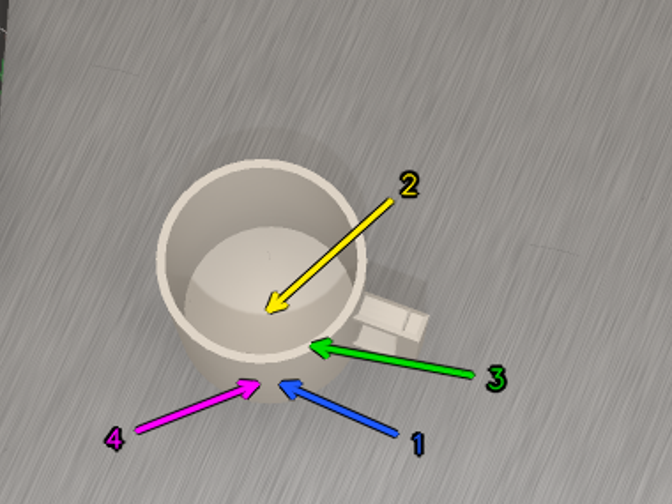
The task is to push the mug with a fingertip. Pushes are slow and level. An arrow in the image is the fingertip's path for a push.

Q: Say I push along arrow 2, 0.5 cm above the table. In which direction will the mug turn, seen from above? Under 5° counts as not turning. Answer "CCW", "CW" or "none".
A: CCW
